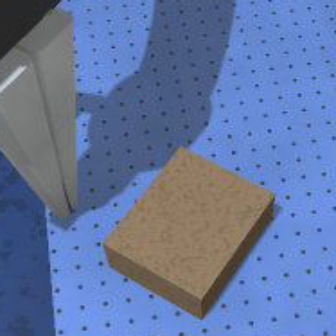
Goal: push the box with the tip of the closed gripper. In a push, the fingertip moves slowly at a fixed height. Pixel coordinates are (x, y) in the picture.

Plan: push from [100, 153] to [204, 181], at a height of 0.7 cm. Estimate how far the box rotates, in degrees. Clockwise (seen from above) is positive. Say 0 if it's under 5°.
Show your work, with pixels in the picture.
In the picture, it goes mostly right.
The center of mass is at [191, 231]. Projected to the push's height, it's at [191, 237].
The push's line passes above the center of mass.
Pushing right, above the center of mass, turns it clockwise.
Answer: 21
